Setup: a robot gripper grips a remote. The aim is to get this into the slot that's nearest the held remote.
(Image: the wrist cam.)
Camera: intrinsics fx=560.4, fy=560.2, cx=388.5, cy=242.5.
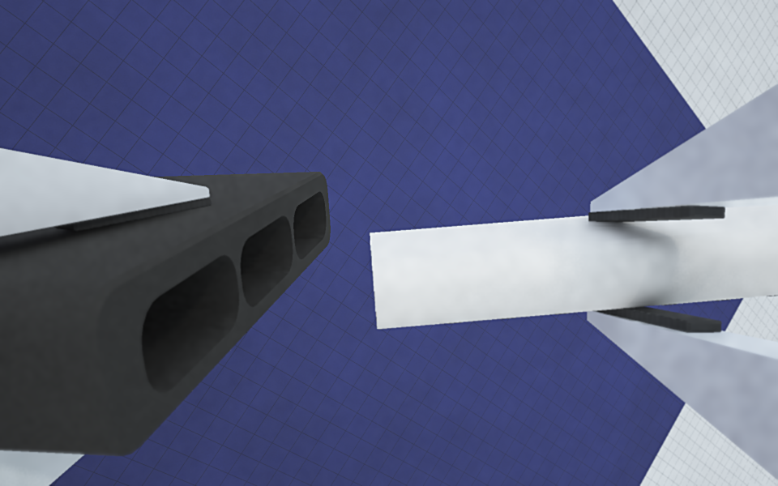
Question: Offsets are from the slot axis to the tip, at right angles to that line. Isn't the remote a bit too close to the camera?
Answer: Yes
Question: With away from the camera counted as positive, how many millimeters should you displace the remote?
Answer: 5.6 mm
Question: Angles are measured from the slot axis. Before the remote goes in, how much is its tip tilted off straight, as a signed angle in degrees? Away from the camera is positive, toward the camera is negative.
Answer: -10°
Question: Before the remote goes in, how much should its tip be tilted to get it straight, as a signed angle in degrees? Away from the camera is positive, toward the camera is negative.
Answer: +10°
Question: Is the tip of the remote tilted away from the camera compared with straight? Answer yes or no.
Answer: no
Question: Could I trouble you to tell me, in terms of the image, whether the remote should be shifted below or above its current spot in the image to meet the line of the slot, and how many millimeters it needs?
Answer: Above, 4.8 mm
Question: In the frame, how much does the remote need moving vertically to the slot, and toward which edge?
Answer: 4.8 mm, toward the top edge
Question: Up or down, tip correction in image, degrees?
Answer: Up 4°
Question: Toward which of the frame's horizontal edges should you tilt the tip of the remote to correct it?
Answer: Toward the top edge
